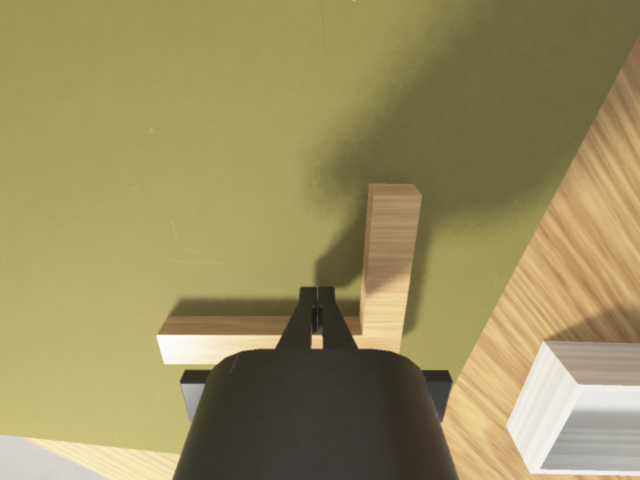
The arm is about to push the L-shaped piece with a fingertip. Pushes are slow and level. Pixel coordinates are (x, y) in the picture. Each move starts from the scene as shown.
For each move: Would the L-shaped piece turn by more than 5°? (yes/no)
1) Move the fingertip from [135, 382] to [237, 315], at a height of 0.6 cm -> yes
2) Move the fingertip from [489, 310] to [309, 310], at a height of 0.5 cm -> no
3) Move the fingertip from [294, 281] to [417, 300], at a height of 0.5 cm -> yes
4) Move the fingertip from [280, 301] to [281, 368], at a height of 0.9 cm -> yes
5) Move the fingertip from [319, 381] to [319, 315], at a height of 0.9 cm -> no
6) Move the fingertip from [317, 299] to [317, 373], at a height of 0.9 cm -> no
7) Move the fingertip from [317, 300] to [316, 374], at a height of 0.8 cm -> no
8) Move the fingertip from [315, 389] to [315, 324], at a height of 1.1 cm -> no
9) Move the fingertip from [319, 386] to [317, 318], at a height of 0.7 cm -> no
